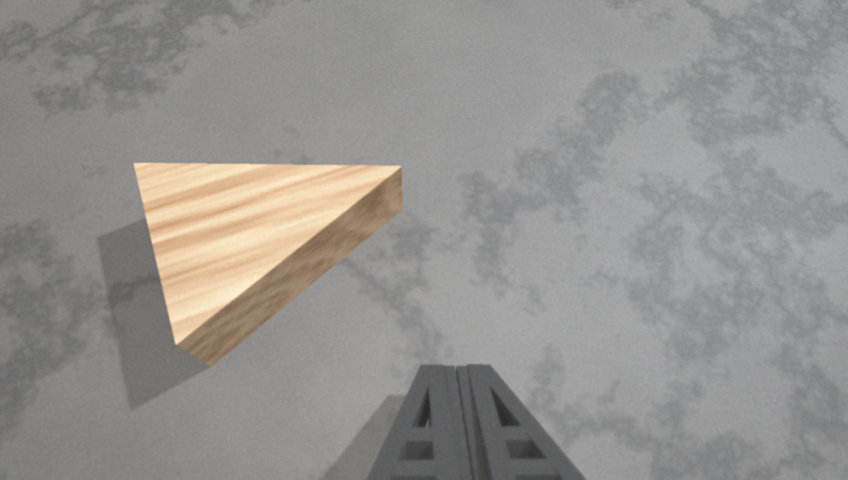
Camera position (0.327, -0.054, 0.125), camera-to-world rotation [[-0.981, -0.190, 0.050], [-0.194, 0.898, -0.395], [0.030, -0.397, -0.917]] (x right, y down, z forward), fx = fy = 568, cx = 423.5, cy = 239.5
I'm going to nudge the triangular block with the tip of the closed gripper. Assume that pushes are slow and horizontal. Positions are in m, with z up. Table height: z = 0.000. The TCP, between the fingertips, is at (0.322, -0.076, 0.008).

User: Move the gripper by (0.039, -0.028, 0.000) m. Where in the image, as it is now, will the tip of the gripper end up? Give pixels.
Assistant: (304, 221)

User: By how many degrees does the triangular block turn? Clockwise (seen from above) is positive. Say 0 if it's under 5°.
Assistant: -28

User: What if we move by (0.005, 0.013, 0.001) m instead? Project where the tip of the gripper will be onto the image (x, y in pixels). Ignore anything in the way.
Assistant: (418, 437)

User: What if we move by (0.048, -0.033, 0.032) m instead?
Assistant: (237, 108)
